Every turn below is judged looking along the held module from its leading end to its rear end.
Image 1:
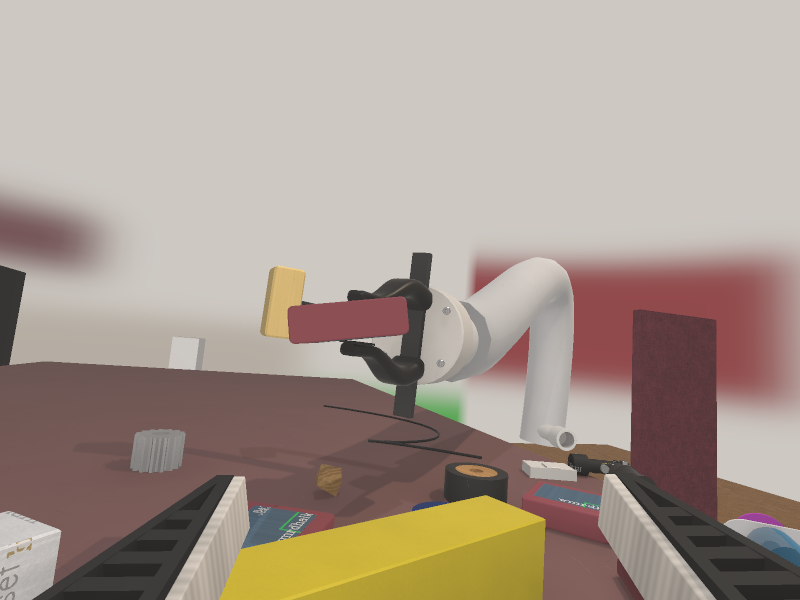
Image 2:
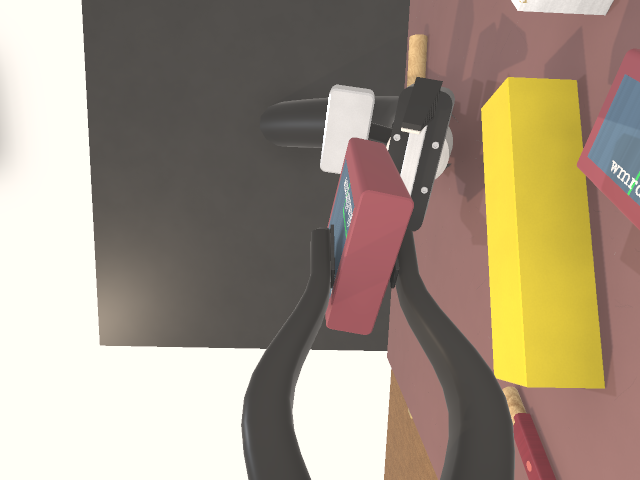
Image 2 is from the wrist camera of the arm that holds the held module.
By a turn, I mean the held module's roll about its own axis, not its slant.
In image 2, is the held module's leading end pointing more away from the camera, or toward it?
away

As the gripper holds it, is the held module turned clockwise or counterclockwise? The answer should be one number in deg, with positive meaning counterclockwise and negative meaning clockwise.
12.2

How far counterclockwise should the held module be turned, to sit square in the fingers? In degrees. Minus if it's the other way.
-12.2

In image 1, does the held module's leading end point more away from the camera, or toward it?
toward
